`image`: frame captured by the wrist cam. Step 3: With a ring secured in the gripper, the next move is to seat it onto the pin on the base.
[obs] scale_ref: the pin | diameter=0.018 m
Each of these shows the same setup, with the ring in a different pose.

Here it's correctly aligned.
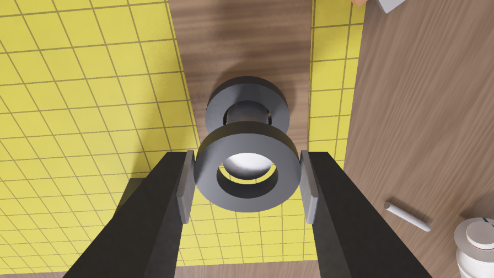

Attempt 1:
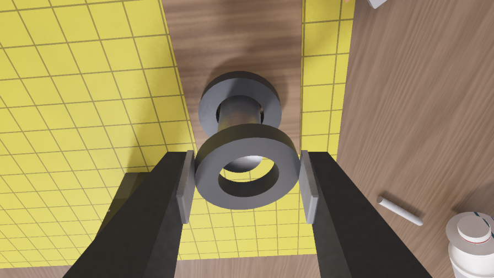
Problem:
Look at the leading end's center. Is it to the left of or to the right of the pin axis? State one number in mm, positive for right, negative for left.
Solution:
2.8

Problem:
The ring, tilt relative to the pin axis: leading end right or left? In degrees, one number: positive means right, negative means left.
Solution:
-8

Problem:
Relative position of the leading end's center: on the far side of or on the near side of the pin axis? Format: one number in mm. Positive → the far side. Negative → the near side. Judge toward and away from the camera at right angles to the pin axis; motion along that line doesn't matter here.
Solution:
0.4
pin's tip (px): (238, 154)
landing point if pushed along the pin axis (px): (246, 156)
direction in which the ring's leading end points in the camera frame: [-0.14, -0.65, 0.74]

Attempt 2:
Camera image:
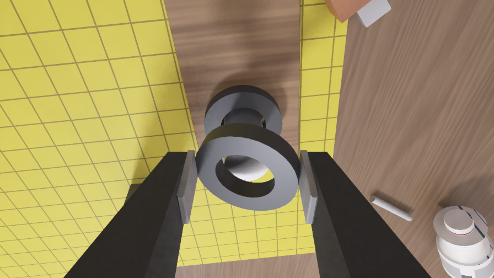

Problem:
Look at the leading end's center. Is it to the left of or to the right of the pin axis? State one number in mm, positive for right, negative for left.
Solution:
1.2

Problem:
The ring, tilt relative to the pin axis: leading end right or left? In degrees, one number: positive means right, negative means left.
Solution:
19

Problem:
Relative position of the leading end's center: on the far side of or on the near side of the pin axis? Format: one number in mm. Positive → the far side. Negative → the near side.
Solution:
-7.7
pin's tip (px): (246, 164)
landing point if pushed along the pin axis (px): (248, 149)
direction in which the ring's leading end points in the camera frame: [0.26, -0.64, 0.72]

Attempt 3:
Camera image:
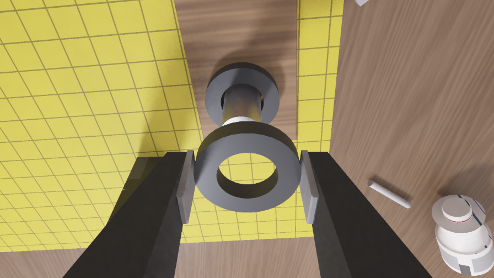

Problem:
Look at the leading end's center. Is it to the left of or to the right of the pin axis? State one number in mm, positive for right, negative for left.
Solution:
2.5

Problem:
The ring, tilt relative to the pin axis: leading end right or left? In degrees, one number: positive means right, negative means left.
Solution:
0

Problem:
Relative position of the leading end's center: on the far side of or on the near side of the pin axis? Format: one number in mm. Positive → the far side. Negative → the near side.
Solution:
-2.2
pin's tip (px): (241, 134)
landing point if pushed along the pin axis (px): (247, 130)
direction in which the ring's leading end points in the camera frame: [0.00, -0.59, 0.81]

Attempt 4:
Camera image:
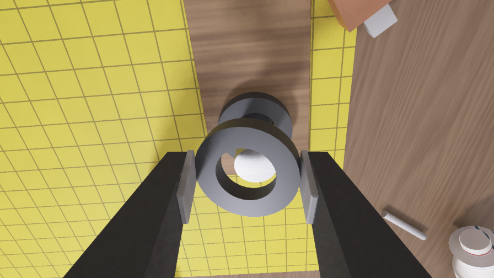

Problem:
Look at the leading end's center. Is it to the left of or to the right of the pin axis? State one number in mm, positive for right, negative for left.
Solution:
-2.5

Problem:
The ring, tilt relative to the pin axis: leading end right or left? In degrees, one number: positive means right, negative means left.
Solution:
11

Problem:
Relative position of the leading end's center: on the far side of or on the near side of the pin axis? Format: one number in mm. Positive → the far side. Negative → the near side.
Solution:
-9.5
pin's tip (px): (256, 165)
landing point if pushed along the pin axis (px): (249, 146)
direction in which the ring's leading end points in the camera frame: [0.20, -0.46, 0.86]

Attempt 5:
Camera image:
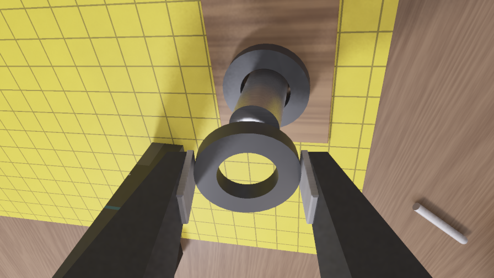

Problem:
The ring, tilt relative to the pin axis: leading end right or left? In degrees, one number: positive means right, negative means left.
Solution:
-11

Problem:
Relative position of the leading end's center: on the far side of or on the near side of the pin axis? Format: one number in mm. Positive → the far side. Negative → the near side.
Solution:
12.3
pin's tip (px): (254, 127)
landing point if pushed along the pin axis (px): (249, 154)
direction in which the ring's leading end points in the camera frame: [0.00, -0.59, 0.81]

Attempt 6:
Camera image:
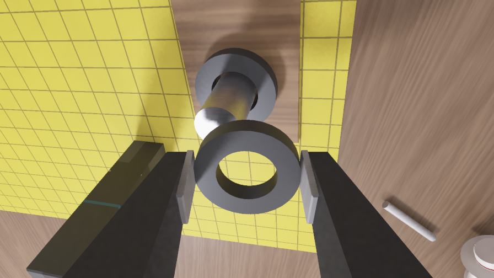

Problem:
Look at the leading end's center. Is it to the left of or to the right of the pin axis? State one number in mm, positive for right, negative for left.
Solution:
15.3

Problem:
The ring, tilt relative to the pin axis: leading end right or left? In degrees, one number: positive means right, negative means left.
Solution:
-6

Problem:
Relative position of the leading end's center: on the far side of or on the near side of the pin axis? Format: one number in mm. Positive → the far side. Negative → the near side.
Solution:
3.7
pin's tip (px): (217, 127)
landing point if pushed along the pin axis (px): (252, 150)
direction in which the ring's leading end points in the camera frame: [0.07, -0.54, 0.84]
